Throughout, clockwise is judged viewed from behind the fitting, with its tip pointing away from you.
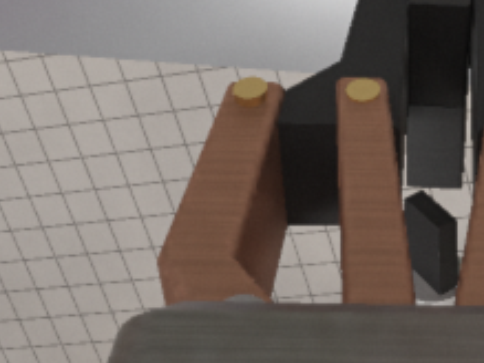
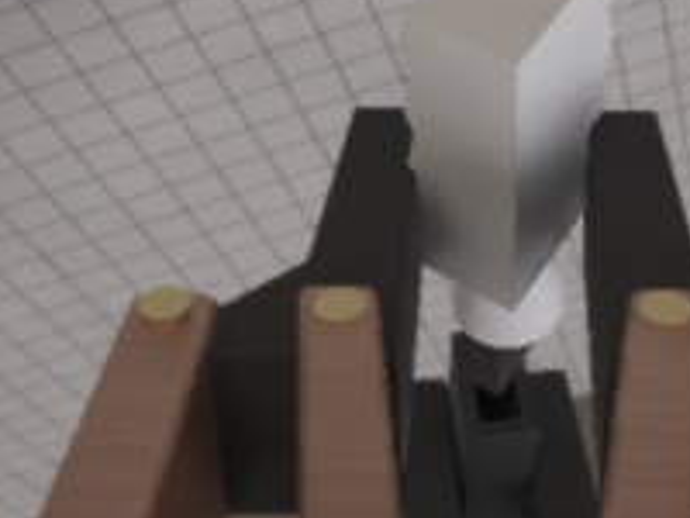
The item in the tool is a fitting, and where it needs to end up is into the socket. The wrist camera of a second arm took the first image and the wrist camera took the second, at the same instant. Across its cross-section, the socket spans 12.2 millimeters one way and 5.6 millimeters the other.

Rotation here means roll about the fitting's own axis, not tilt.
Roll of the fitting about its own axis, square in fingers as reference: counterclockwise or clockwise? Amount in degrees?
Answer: clockwise, 31°
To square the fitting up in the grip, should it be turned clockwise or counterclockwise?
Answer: counterclockwise
